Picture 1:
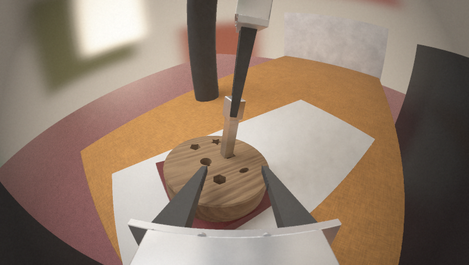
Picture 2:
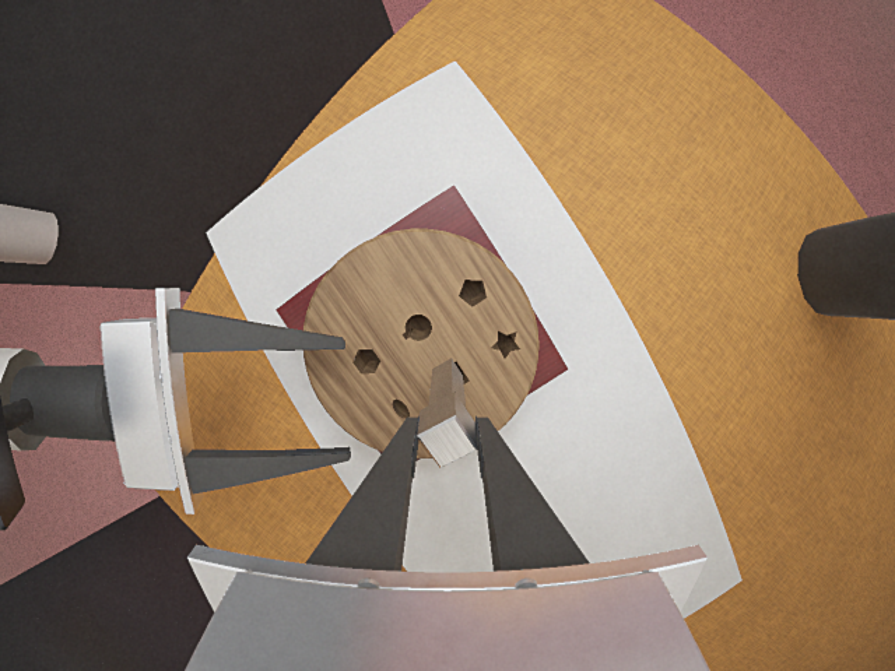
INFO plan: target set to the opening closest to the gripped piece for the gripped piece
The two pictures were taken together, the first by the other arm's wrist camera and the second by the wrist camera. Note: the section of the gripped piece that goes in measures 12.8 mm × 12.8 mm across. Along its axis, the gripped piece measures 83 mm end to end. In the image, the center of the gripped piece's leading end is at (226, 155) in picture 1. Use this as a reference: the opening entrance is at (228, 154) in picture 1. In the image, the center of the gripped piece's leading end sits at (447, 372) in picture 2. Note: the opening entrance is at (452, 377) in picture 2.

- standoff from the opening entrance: 0.8 mm
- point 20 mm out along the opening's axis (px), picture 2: (453, 389)
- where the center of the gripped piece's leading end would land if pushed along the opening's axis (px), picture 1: (226, 155)

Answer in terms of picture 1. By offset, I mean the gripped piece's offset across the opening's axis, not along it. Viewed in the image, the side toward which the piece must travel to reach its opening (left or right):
Right

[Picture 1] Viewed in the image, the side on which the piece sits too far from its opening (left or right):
Left
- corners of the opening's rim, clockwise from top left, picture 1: (221, 153), (230, 150), (236, 156), (227, 158)
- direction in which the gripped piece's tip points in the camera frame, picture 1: [-0.15, 0.86, 0.49]
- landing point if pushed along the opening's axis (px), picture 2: (447, 371)

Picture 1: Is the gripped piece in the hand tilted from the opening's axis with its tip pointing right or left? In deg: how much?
left, 3°

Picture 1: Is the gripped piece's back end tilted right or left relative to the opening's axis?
right
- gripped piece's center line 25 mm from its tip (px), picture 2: (447, 388)

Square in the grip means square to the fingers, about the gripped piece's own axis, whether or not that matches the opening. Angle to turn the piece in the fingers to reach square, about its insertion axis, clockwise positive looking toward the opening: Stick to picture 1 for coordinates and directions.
+31°
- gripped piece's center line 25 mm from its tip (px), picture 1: (228, 140)
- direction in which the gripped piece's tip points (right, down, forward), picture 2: [0.00, -0.26, 0.97]

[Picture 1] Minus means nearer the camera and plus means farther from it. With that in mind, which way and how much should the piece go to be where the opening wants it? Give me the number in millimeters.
+3.0 mm
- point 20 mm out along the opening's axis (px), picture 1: (230, 142)
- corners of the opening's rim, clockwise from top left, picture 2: (435, 374), (456, 360), (469, 380), (448, 393)
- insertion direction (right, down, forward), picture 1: [-0.10, 0.87, 0.49]

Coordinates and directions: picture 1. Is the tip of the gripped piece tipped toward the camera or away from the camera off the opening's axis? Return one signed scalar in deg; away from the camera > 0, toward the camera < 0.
0

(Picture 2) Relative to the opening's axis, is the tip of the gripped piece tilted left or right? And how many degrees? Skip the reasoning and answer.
right, 1°
